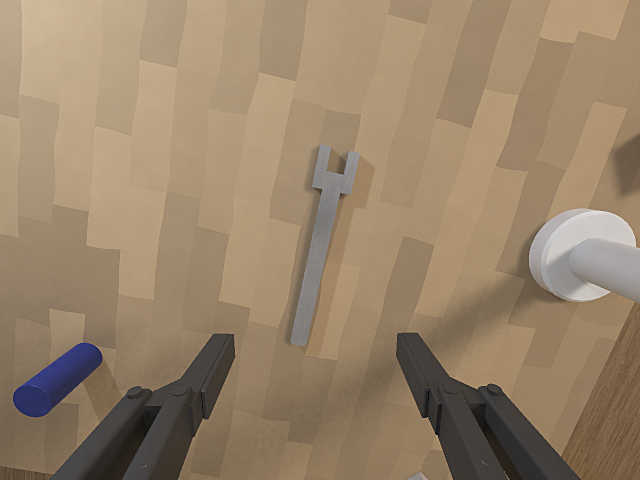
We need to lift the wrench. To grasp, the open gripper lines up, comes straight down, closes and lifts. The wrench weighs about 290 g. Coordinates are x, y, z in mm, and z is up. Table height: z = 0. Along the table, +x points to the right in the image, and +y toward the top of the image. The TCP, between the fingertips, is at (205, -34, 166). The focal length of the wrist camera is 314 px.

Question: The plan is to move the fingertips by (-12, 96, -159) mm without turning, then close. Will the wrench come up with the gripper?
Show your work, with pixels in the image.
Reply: Open fingertips: (259, 151) and (344, 152)
Their height above the table: 7 mm
Way in: a finger hits the wrench at (347, 158).
Answer: No.

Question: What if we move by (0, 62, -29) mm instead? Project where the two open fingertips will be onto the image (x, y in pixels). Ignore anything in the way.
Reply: (241, 208) and (389, 208)

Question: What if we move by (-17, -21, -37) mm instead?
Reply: (224, 342) and (350, 342)

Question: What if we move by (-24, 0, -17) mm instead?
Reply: (196, 327) and (342, 327)

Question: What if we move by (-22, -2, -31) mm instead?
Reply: (209, 318) and (344, 317)

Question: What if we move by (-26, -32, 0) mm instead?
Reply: (186, 403) and (341, 402)

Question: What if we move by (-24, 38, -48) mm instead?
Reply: (210, 243) and (339, 243)

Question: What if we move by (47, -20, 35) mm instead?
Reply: (338, 442) and (537, 440)

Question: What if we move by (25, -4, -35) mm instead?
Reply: (293, 317) and (424, 316)
